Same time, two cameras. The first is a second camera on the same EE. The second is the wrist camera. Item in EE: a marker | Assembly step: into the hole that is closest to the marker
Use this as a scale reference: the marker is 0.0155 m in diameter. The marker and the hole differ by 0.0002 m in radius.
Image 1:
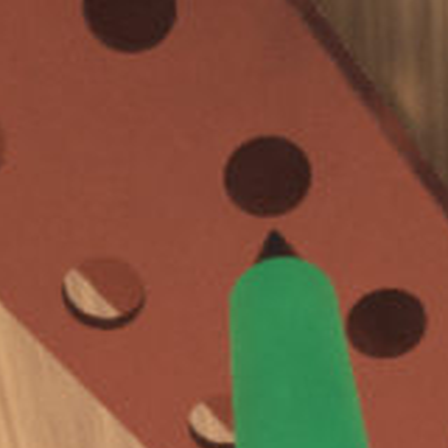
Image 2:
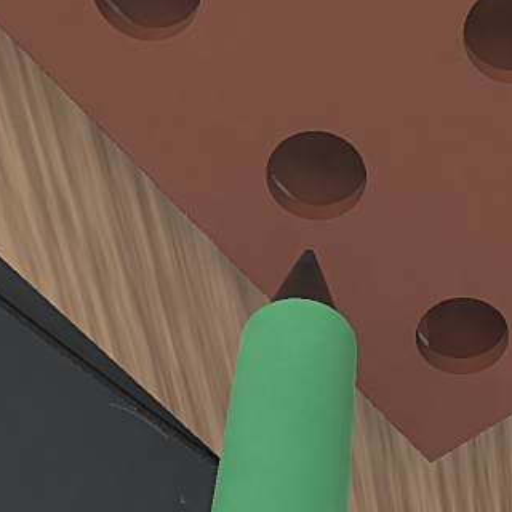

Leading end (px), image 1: (273, 233)
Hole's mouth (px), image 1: (267, 177)
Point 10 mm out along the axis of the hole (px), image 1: (270, 199)
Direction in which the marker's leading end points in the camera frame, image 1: [0.00, -0.50, 0.87]
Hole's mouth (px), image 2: (316, 176)
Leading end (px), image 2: (308, 253)
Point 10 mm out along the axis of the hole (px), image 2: (312, 207)
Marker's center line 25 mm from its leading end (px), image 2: (298, 352)
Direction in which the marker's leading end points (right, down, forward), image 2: [0.00, -0.59, 0.81]
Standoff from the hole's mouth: 24 mm
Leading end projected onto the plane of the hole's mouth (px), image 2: (317, 176)
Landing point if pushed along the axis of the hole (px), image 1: (266, 177)

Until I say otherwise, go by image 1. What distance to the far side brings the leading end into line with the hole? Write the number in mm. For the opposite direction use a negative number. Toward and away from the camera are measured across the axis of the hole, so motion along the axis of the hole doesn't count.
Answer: 0

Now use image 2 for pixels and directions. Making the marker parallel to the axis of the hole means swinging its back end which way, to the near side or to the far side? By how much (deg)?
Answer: 0°
